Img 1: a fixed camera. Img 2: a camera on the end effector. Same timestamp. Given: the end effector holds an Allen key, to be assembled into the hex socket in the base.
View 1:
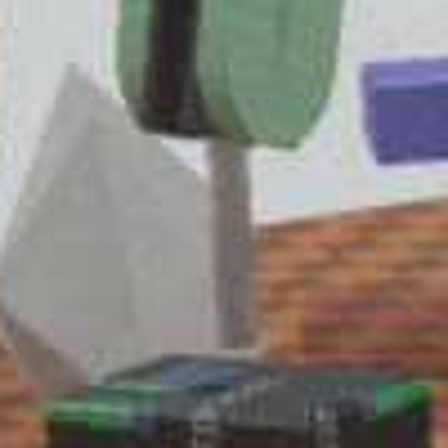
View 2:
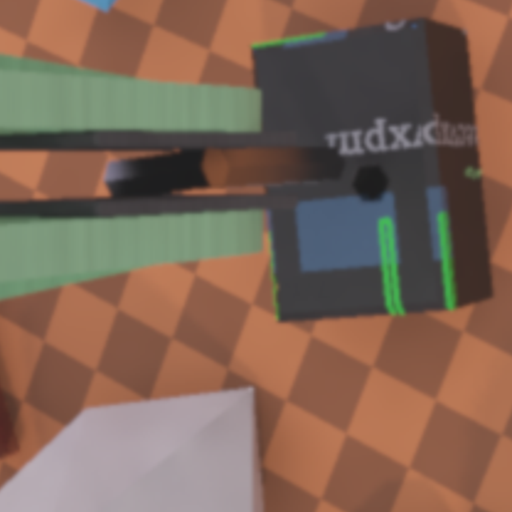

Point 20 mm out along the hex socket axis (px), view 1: (196, 235)
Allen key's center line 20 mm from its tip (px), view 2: (254, 167)
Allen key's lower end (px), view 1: (239, 345)
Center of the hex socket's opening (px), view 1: (208, 388)
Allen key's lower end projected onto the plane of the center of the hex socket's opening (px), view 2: (346, 164)
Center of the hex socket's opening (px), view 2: (368, 183)

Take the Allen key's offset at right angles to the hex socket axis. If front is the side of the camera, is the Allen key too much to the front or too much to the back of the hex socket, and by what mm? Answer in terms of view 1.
Too much to the back, 0.8 mm.
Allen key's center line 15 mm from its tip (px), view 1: (232, 230)
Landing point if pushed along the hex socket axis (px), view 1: (241, 384)

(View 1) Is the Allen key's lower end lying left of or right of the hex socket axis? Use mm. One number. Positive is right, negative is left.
+4.4

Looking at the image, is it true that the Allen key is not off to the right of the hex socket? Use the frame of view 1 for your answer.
No
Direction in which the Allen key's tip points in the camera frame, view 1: [0.05, 0.97, 0.24]
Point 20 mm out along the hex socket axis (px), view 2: (304, 185)

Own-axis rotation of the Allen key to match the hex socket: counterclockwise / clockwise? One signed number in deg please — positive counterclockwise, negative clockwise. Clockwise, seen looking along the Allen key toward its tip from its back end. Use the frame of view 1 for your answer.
-0.5
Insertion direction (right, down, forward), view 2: [0.34, -0.01, 0.94]
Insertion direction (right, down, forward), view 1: [0.06, 0.96, 0.28]

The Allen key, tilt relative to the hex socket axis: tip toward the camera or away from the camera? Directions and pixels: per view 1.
Toward

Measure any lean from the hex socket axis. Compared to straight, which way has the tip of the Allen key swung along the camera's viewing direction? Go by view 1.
Toward the camera
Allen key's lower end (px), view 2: (330, 164)
